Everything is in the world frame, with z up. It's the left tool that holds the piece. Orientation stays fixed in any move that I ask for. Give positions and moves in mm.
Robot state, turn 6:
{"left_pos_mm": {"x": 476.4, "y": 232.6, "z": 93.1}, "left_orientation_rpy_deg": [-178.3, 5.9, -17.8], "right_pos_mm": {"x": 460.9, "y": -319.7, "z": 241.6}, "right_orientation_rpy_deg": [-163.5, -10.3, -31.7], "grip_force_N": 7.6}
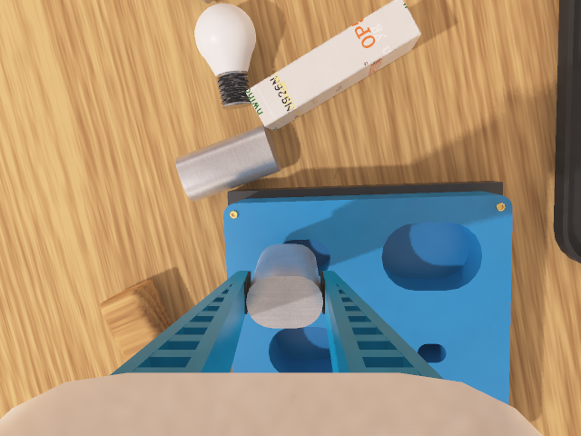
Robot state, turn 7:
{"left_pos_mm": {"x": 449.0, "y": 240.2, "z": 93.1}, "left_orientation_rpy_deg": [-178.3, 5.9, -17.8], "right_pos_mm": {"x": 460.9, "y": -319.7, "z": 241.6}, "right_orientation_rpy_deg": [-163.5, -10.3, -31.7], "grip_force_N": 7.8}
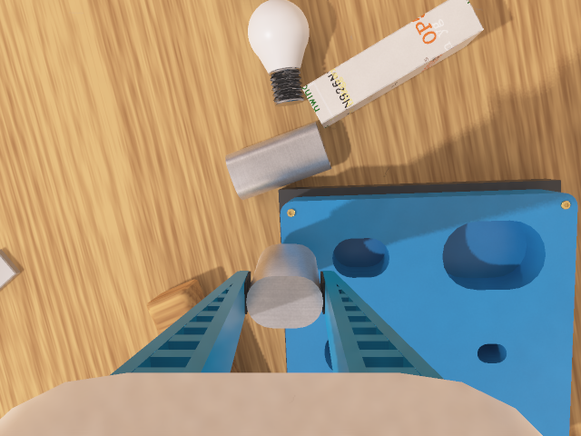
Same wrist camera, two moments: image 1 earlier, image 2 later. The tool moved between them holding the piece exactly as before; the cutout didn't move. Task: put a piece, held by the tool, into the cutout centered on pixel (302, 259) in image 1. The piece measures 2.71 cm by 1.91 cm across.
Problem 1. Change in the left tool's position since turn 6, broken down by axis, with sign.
{"x": -27.4, "y": 7.6, "z": 0.0}
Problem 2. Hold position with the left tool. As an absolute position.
{"x": 449.0, "y": 240.2, "z": 93.1}
